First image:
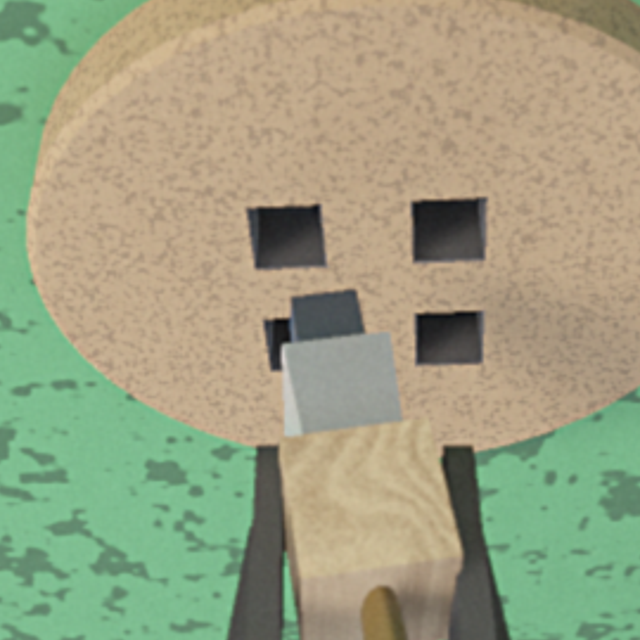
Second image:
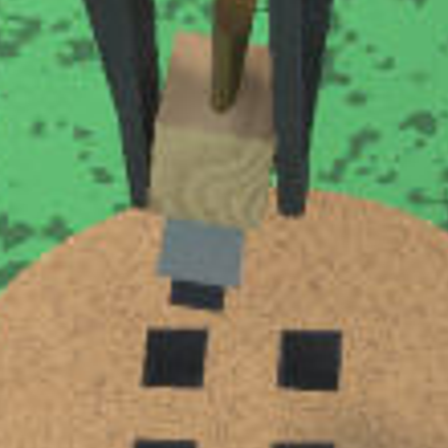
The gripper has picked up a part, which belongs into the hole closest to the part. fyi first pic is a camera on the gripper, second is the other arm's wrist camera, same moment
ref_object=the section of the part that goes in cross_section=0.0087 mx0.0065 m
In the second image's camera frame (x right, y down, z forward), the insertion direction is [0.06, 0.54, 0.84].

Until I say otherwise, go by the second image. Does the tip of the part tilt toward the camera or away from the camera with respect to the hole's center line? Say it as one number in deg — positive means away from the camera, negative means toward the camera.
2

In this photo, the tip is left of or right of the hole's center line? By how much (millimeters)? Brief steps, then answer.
Tip at (200, 283), hole at (175, 357)
Gap along the axis ≈ 11.6 mm
Pushed straight in, it lands at (205, 351)
Its miss has a component of 31.3 px right
Scale that way ≈ 8.01 px/mm
Offset = 31.3 / 8.01 = 3.9 mm
Answer: 3.9 mm right

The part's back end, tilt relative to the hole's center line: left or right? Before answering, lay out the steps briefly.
Tip at (200, 283)
30 mm back along its center line: (224, 89)
If it were straight, that would be at (183, 83)
The difference has a component of 40.6 px right
At about 9.19 px/mm, that's 40.6 / 9.19 = 4.4 mm
Its back end leans asin(4.4 / 30) = 8° that way, so its tip points left
Answer: right

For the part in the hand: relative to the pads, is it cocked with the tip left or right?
left
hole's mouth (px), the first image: (287, 238)
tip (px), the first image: (322, 318)
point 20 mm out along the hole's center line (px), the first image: (283, 398)
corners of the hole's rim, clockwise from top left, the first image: (247, 208), (319, 205), (325, 266), (256, 269)
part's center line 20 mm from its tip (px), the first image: (357, 499)
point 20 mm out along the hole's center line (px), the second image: (162, 238)
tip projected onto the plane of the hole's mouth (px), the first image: (322, 229)
